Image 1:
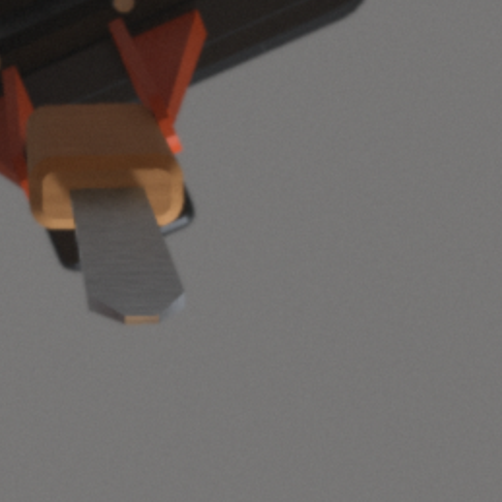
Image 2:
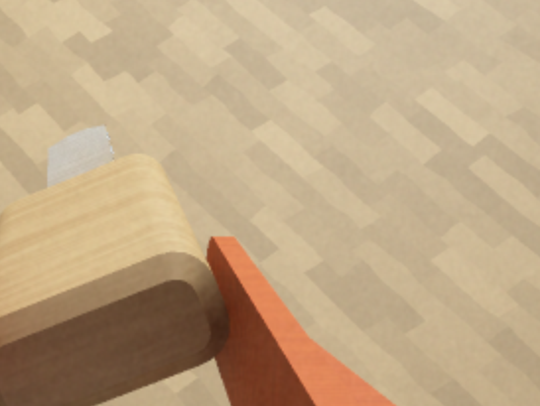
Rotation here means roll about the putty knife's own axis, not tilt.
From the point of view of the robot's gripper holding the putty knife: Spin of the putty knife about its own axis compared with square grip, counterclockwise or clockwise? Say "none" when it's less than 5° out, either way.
Counterclockwise
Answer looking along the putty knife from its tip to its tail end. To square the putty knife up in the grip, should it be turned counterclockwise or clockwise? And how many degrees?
Counterclockwise, 22.4°
